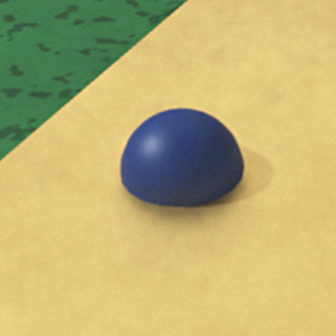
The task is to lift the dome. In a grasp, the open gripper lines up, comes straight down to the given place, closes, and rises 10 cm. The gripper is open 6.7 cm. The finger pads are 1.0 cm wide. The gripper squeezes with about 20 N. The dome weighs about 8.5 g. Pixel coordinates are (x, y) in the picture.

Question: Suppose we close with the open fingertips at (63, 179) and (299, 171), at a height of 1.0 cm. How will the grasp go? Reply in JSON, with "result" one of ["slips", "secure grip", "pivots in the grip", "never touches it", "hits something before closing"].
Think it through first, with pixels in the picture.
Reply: Way in: clear.
The fingers overlap it by 0.5 cm from their tips.
They meet a corner or a slope.
That's too steep for friction to hold.
Answer: {"result": "slips"}
